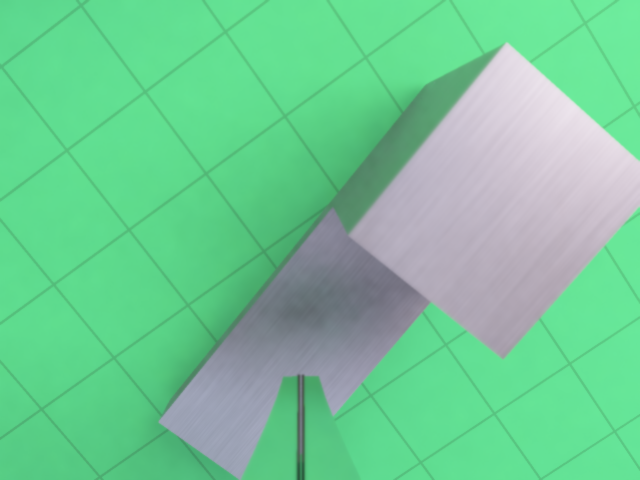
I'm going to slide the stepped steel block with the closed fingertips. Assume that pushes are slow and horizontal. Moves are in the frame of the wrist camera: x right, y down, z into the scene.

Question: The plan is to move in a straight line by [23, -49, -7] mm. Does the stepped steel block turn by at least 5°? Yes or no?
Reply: Yes
